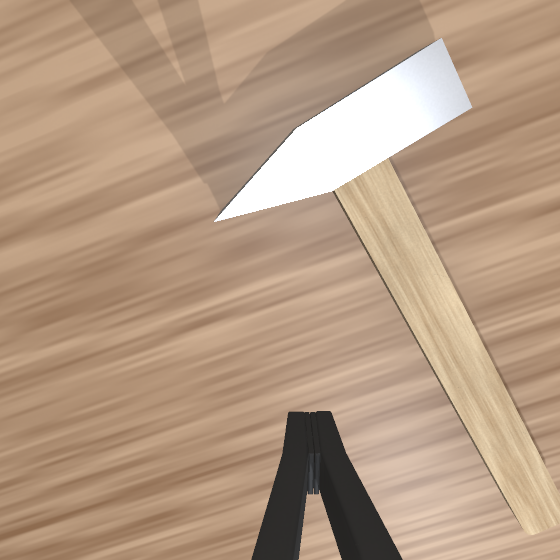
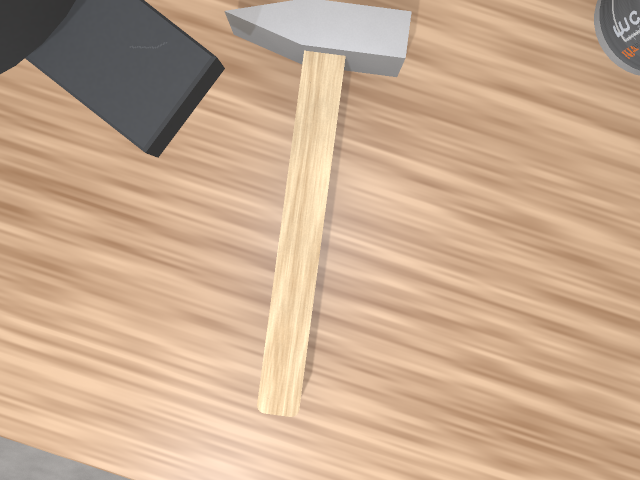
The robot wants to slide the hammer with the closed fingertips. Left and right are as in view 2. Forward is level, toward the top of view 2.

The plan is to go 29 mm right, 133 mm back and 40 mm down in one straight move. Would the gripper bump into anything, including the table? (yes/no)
no
